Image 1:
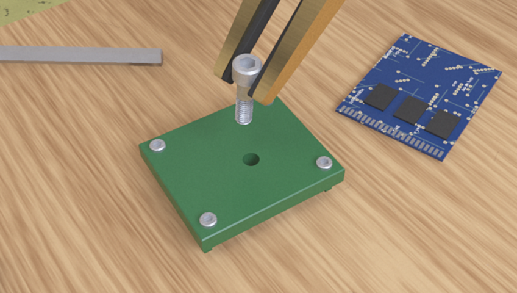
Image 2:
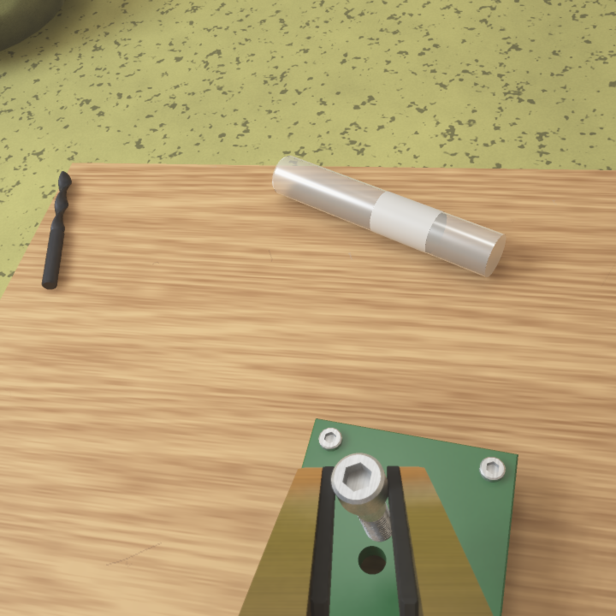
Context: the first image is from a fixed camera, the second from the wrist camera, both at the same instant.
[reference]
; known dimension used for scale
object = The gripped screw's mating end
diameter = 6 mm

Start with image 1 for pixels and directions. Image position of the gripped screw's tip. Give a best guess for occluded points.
(243, 118)
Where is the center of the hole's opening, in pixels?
(251, 159)
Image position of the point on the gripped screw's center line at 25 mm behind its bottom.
(247, 65)
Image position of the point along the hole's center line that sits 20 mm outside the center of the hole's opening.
(250, 120)
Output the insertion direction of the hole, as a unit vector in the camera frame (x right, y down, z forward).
[0.00, 0.67, 0.74]
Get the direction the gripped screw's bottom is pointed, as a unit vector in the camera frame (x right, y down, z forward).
[-0.07, 0.62, 0.78]
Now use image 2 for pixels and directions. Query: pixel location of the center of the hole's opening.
(372, 560)
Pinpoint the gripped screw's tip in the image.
(380, 527)
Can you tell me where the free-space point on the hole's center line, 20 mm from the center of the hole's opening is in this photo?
(365, 529)
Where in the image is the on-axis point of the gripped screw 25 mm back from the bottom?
(358, 479)
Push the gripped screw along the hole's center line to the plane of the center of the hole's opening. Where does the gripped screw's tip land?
(385, 557)
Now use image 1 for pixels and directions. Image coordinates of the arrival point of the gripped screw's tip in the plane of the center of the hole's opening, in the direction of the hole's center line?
(244, 155)
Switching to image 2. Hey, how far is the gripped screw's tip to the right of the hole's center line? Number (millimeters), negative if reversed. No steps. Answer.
3.0
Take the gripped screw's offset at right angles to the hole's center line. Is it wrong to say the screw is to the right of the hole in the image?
No
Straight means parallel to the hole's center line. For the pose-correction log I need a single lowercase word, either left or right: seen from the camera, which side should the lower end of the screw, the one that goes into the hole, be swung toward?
left
